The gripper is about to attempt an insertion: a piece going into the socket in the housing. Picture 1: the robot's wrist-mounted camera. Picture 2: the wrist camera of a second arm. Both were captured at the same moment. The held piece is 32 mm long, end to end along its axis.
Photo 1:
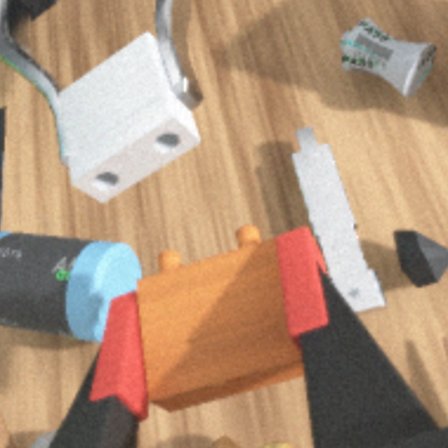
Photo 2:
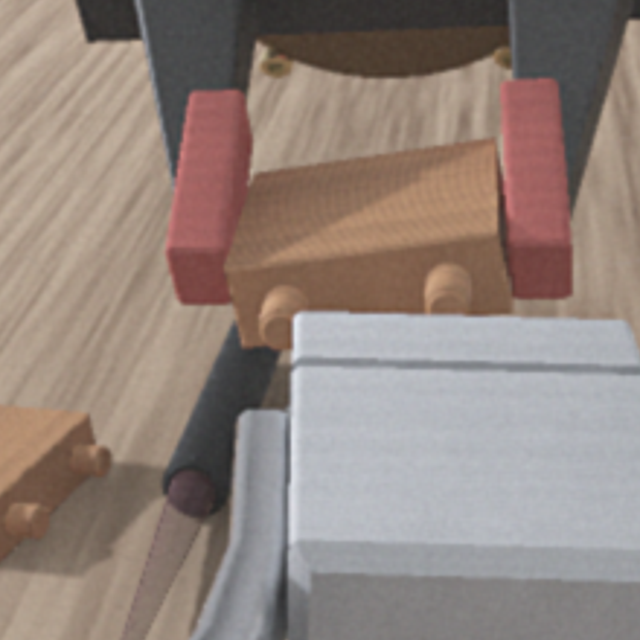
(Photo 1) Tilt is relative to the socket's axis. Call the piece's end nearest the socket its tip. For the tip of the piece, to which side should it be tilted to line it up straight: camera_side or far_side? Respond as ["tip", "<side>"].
["tip", "far_side"]
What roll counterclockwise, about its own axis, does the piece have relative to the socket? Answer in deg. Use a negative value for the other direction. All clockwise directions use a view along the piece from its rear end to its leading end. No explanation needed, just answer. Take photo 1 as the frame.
-13
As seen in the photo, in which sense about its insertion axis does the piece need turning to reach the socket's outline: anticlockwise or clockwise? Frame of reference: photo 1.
anticlockwise
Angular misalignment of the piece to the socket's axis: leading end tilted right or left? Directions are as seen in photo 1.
right
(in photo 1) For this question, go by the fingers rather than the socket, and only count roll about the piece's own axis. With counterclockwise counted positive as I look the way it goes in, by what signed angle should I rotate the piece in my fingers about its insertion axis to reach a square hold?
7°
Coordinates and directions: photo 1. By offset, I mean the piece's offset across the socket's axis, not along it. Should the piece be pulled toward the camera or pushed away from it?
pulled
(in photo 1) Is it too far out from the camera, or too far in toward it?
Too far out from the camera, 4.5 mm.
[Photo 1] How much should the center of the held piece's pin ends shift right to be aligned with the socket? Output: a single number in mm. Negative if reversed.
-10.6
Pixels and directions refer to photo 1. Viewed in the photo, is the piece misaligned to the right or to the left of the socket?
Right
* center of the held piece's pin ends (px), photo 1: (206, 241)
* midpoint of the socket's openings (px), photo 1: (136, 162)
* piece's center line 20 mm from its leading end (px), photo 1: (223, 328)
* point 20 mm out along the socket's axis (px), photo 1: (152, 231)
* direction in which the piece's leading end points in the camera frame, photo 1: [-0.18, -0.81, 0.56]
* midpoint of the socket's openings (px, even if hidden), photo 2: (459, 375)
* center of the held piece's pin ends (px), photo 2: (363, 321)
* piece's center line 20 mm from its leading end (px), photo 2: (375, 234)
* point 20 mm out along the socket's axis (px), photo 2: (442, 266)
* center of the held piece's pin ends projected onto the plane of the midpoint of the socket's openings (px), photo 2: (371, 456)
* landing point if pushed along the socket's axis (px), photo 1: (182, 162)
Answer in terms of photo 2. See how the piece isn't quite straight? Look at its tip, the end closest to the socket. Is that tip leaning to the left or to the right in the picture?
Left
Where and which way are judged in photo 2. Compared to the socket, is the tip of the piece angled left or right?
Left.
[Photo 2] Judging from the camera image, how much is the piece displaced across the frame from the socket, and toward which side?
8.7 mm toward the left
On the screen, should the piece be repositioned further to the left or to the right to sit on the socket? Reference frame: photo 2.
It should be repositioned further to the right.
